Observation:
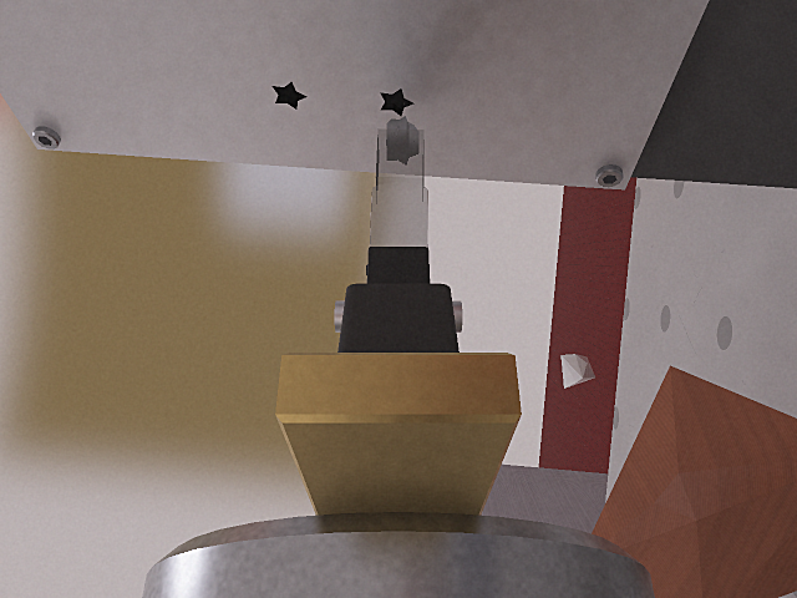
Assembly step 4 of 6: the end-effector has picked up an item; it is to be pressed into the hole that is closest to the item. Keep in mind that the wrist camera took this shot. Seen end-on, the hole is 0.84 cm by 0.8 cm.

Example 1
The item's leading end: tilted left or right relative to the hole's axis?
Left
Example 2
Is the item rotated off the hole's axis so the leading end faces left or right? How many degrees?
Left, 4 degrees
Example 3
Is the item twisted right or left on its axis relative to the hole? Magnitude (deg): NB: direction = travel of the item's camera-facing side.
0 degrees
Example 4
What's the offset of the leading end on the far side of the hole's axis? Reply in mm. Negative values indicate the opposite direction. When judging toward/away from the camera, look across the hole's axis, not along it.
2
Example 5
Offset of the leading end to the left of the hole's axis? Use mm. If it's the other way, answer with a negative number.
-2
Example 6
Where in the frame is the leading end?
(401, 124)
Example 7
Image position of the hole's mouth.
(395, 102)
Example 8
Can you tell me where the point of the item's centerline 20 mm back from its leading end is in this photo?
(399, 192)
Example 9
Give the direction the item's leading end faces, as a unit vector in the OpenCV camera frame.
[0.02, -0.86, 0.52]
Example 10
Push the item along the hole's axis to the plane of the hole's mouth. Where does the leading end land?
(403, 108)
